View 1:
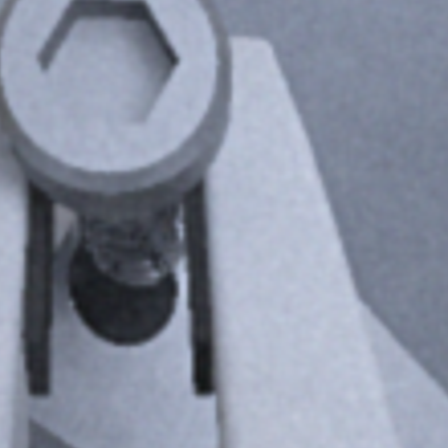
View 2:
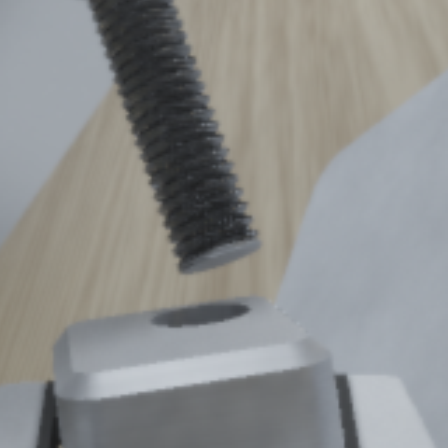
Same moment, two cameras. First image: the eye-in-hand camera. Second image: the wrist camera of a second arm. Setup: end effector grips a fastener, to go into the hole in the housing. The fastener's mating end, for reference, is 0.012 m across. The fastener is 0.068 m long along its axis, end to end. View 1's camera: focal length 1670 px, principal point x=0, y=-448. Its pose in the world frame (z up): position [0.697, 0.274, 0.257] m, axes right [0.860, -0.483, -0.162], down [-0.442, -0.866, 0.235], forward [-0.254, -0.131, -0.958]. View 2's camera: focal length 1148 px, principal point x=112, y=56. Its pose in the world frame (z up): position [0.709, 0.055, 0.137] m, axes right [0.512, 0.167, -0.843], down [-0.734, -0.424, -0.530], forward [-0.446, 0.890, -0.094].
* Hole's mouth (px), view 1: x=123, y=283

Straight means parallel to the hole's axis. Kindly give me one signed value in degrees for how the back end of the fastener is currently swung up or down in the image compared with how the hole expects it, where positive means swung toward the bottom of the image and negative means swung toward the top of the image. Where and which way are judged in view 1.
-9°

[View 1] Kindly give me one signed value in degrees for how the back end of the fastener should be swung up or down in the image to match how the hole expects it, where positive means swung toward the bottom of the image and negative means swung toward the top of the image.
+9°
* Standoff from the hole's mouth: 6.1 mm

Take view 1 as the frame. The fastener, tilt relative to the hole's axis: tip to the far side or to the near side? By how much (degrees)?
18° to the far side

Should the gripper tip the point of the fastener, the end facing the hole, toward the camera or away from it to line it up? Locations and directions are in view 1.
Toward the camera
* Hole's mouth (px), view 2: x=200, y=314
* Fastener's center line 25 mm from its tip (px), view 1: x=128, y=180
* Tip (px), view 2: x=221, y=260
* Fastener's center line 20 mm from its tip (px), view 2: x=172, y=119
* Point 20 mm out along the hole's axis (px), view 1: x=183, y=254
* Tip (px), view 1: x=137, y=228
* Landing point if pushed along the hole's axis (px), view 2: x=227, y=306

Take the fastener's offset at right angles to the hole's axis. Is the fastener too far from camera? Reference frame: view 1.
Yes

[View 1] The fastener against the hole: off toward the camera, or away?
away
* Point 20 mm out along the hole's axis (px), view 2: x=178, y=159
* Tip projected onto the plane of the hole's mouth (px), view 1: x=120, y=237

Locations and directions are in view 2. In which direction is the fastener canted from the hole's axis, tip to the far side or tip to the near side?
Near side
